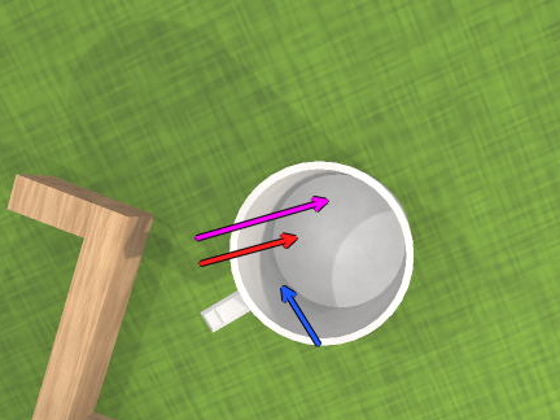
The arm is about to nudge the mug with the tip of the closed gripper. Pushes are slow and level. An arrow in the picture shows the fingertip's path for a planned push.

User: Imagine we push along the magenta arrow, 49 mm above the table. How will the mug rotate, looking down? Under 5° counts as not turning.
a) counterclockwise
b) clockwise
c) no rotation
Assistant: b
